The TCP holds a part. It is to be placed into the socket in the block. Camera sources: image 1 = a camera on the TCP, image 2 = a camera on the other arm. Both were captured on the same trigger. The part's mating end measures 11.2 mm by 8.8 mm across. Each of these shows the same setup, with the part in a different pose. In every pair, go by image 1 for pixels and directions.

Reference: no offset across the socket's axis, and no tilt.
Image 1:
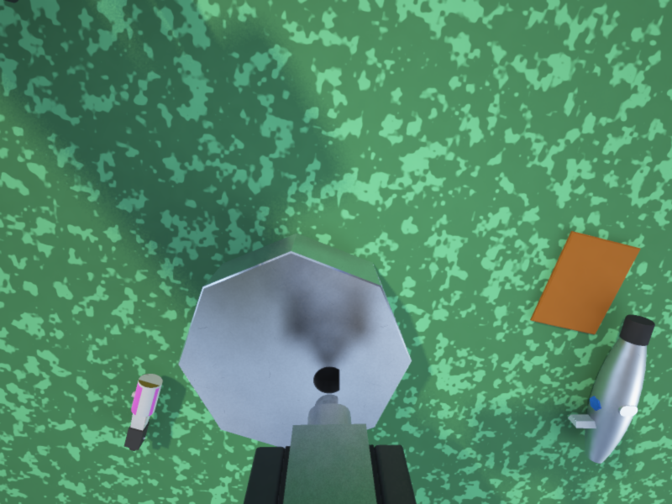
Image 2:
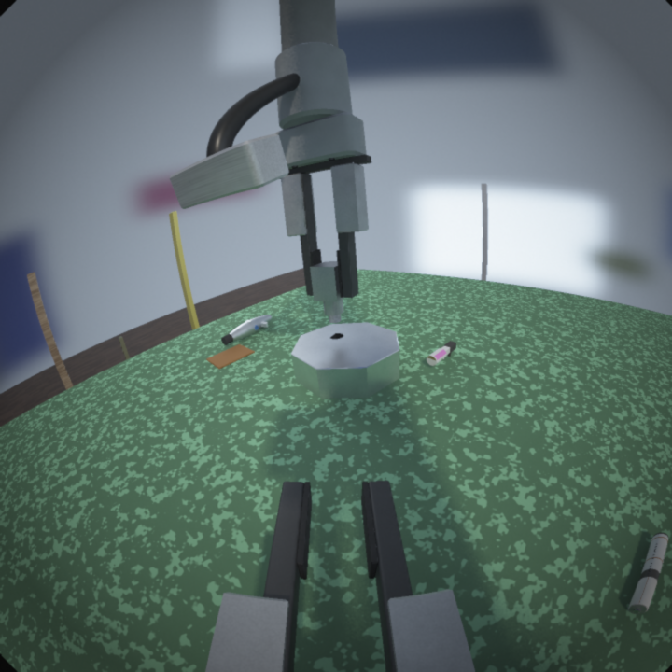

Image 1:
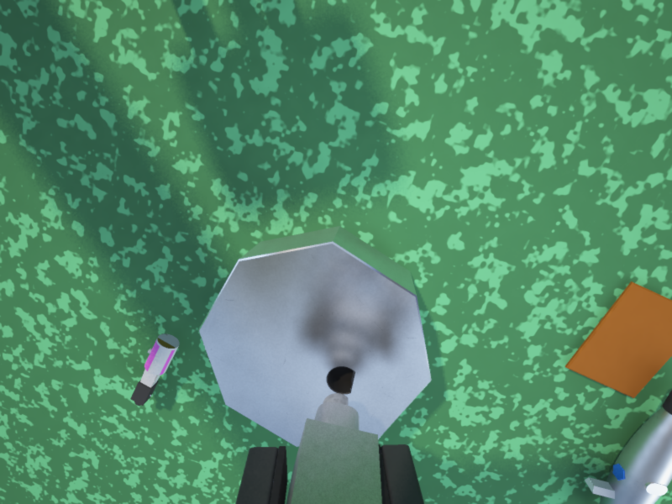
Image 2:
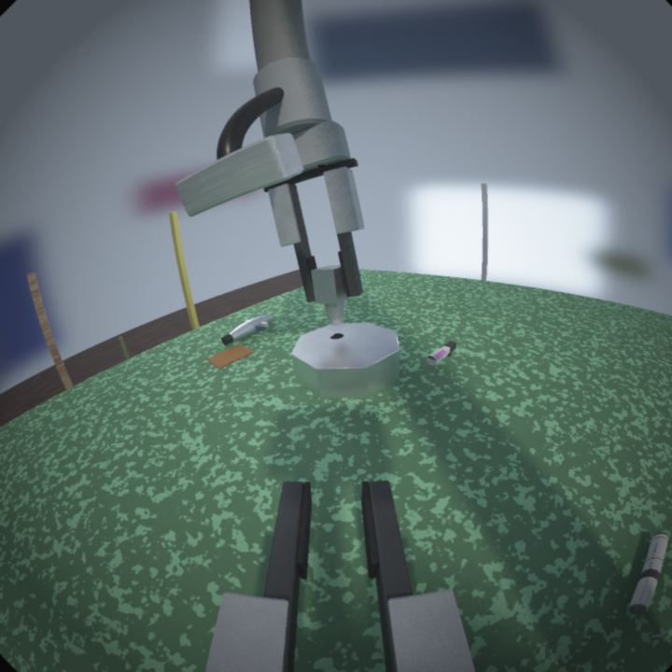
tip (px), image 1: (337, 404)

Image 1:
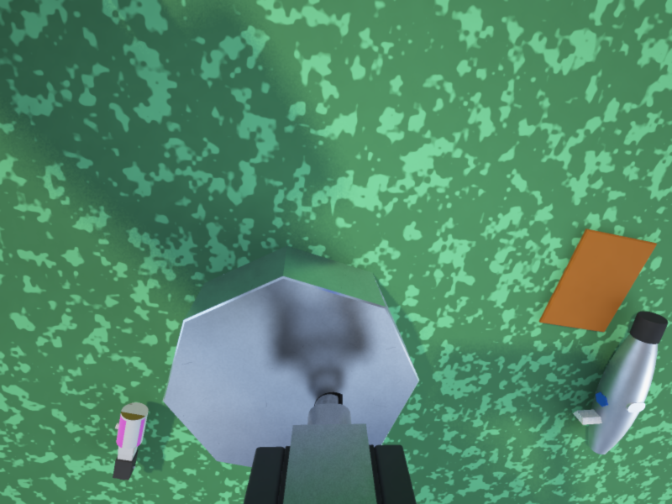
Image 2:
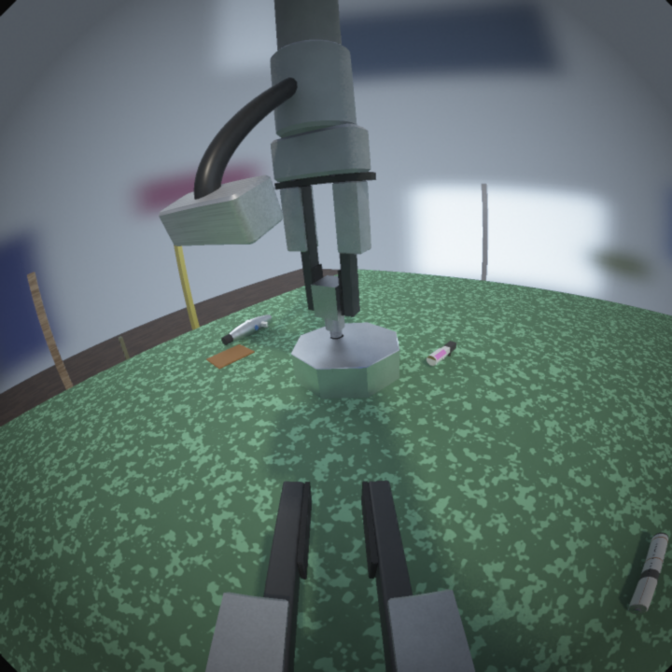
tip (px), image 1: (329, 405)

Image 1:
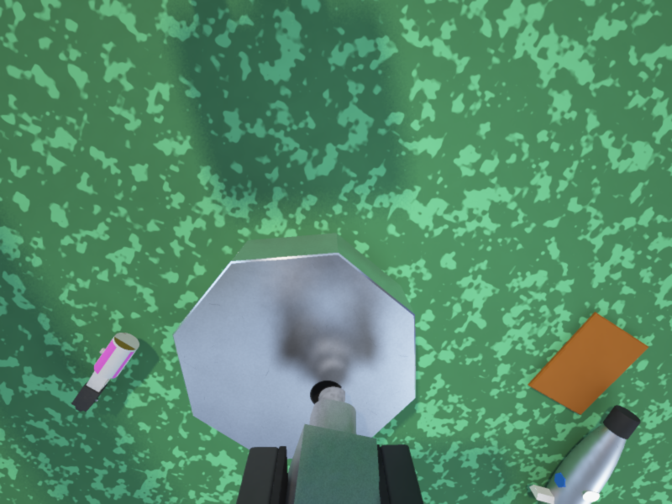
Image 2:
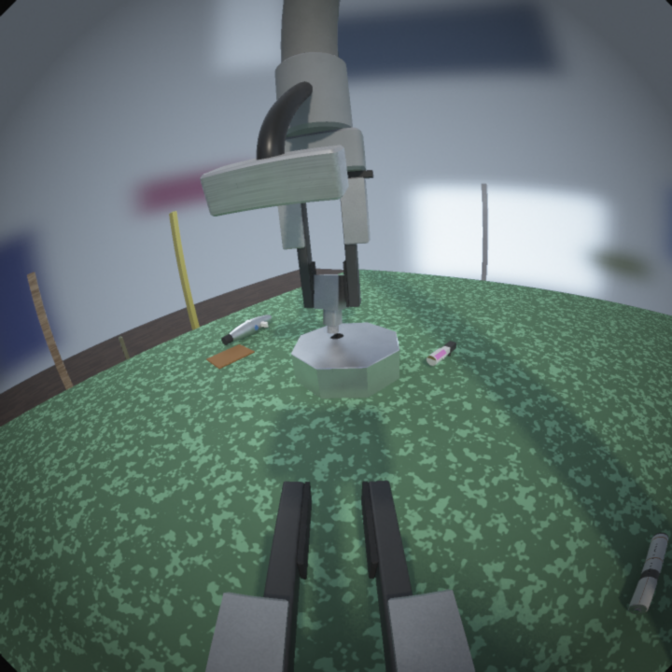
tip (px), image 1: (333, 396)
